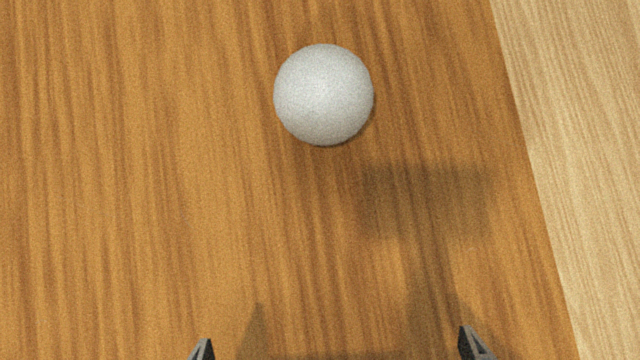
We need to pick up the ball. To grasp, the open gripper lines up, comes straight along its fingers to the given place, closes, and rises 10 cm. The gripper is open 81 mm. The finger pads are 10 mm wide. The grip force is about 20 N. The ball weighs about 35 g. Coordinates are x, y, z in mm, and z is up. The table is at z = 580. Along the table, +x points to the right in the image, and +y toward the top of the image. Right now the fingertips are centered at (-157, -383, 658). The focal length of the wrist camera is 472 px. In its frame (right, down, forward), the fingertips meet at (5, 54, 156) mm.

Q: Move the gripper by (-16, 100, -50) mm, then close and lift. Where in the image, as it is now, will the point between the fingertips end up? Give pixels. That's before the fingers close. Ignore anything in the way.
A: (299, 105)

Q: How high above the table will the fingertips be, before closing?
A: 27 mm

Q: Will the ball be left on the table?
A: No.
